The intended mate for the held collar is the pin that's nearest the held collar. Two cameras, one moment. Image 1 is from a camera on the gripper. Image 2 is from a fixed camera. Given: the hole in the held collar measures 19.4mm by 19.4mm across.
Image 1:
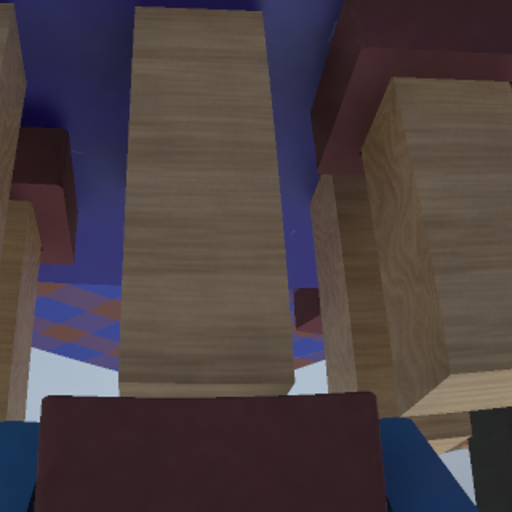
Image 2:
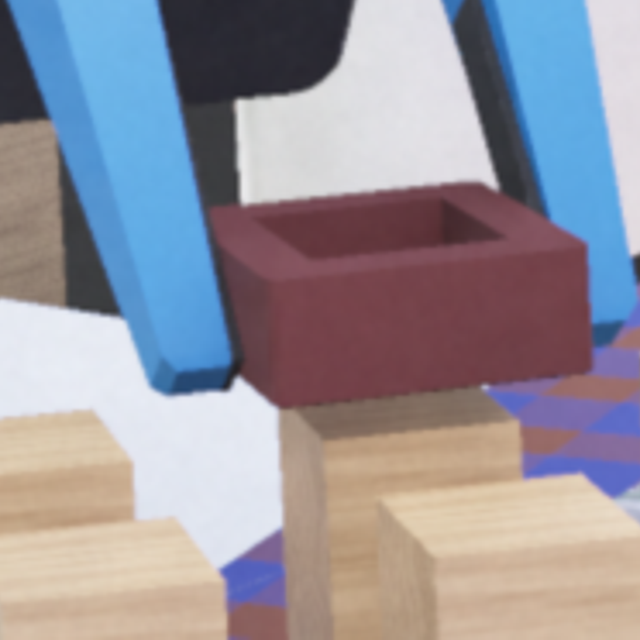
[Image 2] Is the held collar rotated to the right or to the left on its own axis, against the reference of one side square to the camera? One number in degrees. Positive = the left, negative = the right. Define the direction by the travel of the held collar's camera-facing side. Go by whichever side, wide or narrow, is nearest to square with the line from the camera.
-18
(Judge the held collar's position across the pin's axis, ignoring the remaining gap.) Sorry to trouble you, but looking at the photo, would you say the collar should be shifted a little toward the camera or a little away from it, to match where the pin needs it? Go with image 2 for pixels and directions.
toward
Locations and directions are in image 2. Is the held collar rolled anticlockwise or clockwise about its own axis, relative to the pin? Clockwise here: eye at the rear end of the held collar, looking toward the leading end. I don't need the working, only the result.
anticlockwise
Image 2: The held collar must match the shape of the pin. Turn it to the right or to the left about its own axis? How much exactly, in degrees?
left, 3°
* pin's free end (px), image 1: (200, 406)
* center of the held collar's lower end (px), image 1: (205, 433)
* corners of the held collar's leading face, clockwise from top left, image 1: (39, 393), (379, 389), (321, 454), (80, 457)
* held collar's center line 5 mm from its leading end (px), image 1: (206, 477)
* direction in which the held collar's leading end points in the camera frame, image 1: [0.00, -0.78, 0.63]
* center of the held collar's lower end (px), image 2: (384, 351)
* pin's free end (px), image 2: (394, 405)
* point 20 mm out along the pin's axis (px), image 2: (384, 197)
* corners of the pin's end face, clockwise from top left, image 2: (275, 389), (462, 371), (519, 421), (323, 441)
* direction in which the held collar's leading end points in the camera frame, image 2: [0.06, 0.99, 0.10]
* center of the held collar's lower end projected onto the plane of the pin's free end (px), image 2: (386, 394)
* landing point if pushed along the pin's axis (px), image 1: (204, 397)
